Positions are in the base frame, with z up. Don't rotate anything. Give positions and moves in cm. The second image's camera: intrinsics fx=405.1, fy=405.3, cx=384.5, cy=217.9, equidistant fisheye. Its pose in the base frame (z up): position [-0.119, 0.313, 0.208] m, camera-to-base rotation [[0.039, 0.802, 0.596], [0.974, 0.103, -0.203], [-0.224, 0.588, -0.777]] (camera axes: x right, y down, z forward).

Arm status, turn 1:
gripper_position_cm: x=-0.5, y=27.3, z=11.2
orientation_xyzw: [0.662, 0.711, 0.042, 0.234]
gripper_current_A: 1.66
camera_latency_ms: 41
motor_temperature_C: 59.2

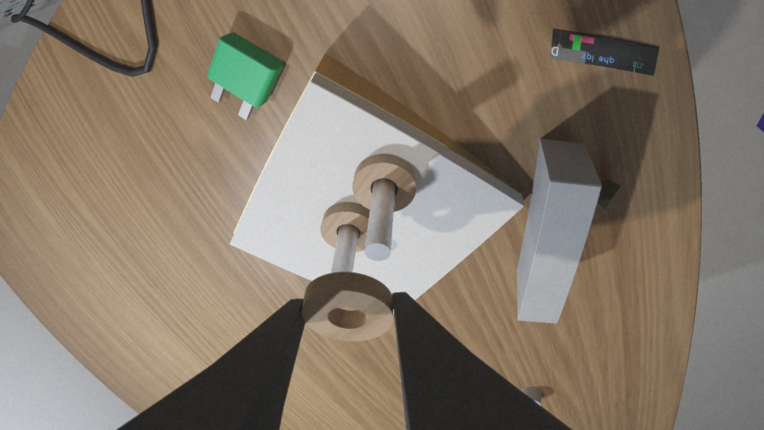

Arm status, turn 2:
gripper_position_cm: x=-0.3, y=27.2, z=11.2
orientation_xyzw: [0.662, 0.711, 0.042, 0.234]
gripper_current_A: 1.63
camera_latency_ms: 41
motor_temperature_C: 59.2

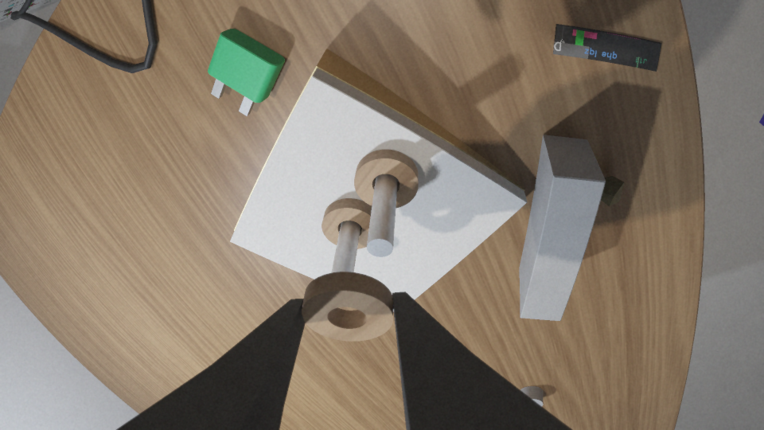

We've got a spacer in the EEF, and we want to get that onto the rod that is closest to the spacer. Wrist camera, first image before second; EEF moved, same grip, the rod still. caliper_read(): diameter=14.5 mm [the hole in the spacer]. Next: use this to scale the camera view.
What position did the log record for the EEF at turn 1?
x=-0.5, y=27.3, z=11.2
